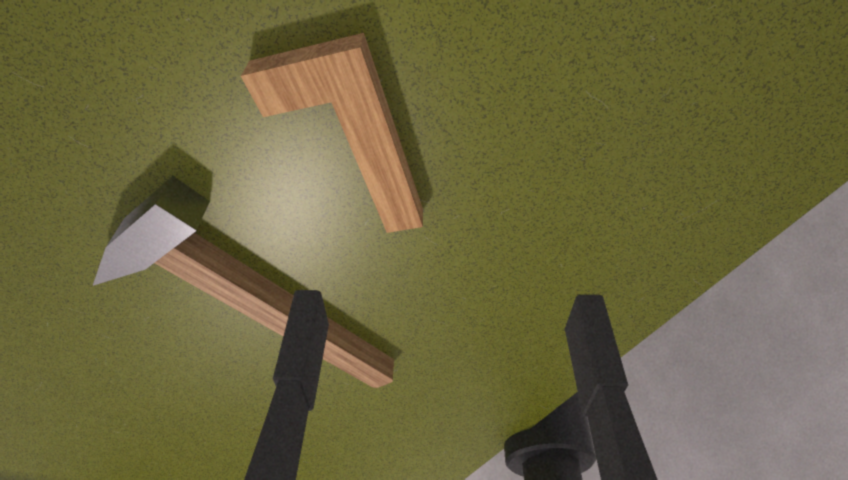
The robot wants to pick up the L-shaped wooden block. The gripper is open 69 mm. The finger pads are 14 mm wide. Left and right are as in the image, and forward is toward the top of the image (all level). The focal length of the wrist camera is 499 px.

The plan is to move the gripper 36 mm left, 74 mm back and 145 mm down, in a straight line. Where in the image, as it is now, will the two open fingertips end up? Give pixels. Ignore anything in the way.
(321, 182) and (437, 184)

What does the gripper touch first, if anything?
The table
